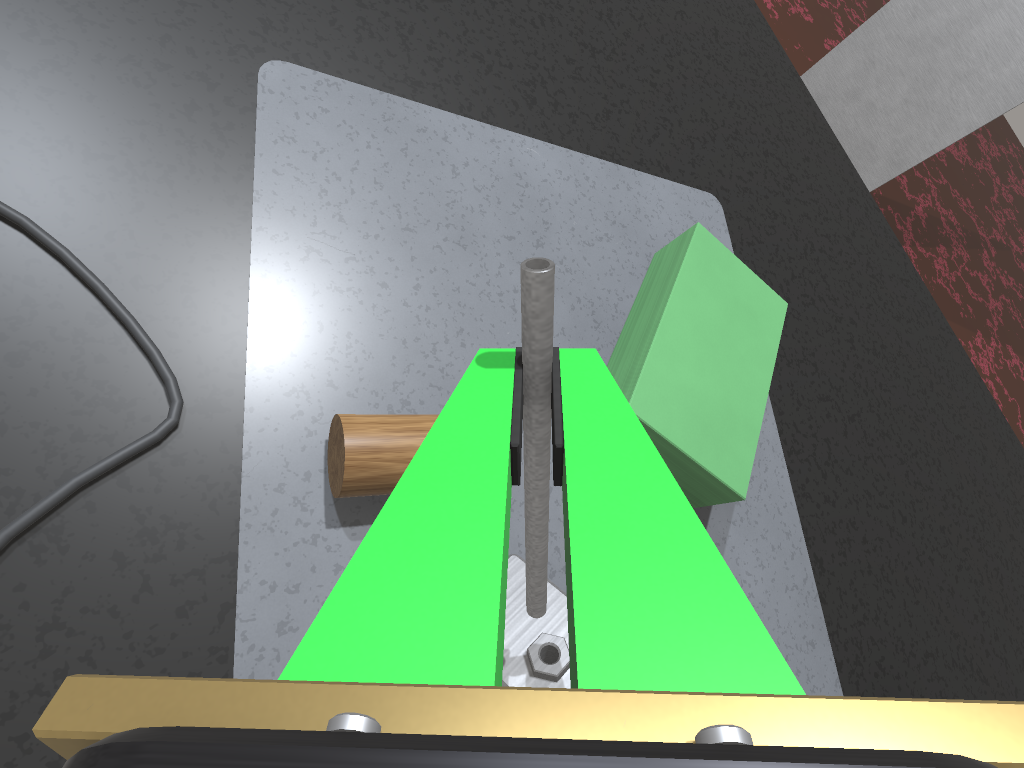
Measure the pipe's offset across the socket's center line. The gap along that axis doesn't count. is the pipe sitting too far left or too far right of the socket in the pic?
too far left
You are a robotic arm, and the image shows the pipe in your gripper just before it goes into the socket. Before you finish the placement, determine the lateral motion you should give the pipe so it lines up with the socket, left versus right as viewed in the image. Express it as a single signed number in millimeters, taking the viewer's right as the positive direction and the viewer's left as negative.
+4.4 mm
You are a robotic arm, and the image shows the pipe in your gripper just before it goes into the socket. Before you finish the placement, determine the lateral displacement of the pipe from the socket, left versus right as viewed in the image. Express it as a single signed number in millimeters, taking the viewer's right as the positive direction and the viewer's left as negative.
-4.4 mm
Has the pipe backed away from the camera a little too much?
No
